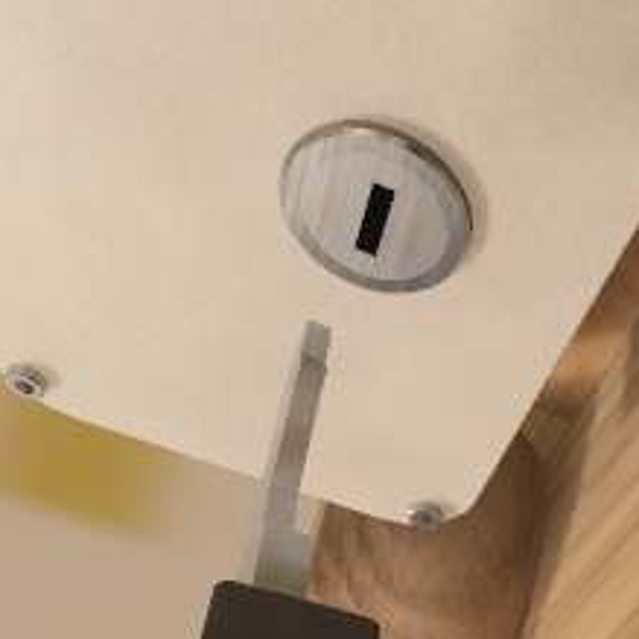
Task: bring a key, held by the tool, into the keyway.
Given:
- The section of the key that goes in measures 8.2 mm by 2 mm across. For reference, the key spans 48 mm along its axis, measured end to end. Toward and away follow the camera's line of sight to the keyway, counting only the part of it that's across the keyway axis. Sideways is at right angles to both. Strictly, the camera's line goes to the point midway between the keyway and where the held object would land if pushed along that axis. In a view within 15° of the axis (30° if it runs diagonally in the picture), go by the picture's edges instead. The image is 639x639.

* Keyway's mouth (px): x=374, y=220
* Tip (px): x=315, y=335
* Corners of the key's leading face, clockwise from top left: x=308, y=318, x=331, y=328, x=322, y=351, x=299, y=341
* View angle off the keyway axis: 43°
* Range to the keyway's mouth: 11.3 cm
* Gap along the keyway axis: 21 mm
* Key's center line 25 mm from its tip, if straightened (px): x=242, y=591
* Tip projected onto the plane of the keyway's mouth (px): x=364, y=162
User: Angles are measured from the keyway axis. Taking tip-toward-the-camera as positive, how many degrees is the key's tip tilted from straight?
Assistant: -13 degrees
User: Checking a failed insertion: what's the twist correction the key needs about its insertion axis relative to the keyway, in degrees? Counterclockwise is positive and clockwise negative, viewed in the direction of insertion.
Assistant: 5°
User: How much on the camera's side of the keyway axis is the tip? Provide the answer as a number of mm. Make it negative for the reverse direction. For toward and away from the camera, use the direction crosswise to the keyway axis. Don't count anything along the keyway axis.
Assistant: 6
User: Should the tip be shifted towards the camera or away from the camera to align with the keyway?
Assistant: Away
